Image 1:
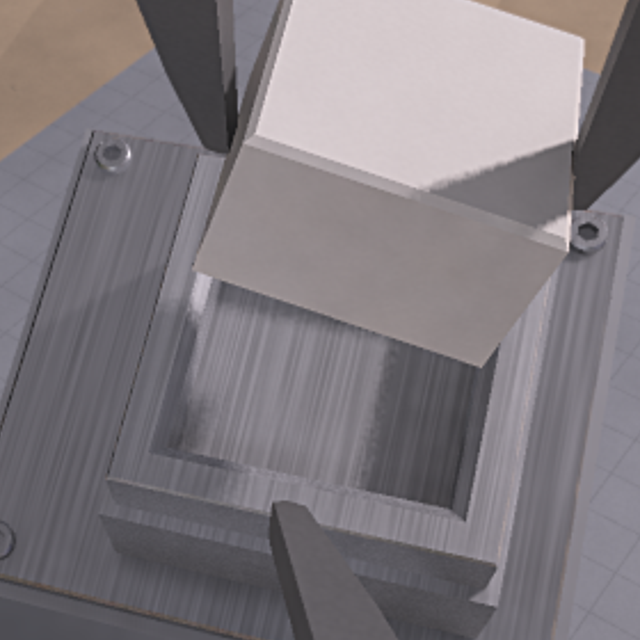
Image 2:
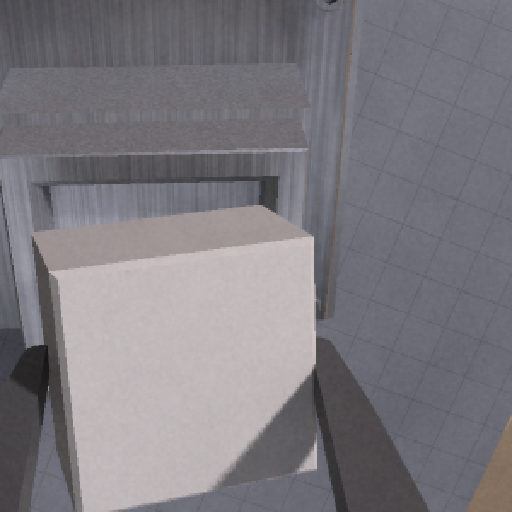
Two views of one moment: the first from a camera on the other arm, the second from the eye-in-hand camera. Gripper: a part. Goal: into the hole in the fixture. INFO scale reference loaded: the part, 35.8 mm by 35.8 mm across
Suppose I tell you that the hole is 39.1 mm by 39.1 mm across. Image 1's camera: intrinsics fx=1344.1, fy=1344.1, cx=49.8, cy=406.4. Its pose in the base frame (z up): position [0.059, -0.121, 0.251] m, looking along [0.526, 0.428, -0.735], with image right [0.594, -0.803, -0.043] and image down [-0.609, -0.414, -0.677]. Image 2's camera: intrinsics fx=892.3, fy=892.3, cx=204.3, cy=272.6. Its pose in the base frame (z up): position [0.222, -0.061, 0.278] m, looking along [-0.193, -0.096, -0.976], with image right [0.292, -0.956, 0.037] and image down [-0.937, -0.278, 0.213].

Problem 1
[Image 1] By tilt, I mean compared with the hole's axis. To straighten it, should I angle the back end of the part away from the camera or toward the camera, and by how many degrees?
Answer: Toward the camera, 16 degrees

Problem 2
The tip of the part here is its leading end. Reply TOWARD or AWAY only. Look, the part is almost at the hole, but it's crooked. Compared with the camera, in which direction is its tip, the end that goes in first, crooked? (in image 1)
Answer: TOWARD

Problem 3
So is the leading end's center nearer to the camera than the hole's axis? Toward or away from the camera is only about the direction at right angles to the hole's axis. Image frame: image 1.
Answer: No

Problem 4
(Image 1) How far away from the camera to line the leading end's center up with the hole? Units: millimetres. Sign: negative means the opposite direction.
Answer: -7.2

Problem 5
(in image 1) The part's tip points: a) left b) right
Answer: a

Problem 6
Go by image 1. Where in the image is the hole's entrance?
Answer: [336, 343]

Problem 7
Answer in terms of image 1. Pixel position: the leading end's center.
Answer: [355, 218]

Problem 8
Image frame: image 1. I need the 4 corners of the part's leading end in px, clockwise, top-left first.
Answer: [252, 89], [495, 170], [471, 364], [198, 272]

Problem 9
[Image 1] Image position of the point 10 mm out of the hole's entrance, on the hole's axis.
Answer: [338, 313]

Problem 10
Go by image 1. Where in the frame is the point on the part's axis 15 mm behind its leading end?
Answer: [401, 132]

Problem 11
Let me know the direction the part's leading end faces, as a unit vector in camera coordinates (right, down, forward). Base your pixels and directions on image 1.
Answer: [-0.17, 0.55, 0.82]

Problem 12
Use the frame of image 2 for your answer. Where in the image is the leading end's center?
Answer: [156, 326]

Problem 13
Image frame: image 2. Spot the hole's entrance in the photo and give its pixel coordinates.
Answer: [158, 281]

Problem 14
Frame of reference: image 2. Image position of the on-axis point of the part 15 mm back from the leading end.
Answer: [181, 360]

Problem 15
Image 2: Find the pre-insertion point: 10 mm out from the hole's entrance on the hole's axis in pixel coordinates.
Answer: [157, 314]

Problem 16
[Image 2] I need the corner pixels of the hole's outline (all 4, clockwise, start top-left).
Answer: [40, 191], [267, 185], [260, 359], [61, 365]

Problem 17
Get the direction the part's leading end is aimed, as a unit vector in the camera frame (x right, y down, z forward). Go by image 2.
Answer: [-0.28, -0.27, 0.92]

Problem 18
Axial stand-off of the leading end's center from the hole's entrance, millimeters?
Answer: 22.7 mm

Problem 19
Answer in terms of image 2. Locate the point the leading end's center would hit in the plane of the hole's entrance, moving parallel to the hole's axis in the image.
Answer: [156, 248]

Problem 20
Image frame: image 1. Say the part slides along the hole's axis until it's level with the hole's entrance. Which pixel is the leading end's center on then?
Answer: [347, 297]
